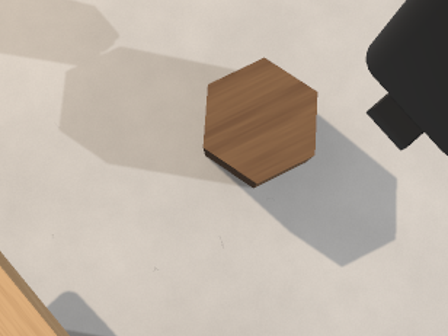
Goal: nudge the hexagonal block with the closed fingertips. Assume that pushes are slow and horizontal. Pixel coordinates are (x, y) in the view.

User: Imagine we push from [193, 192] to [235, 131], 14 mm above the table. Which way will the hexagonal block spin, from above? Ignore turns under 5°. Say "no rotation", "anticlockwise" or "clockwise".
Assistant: clockwise
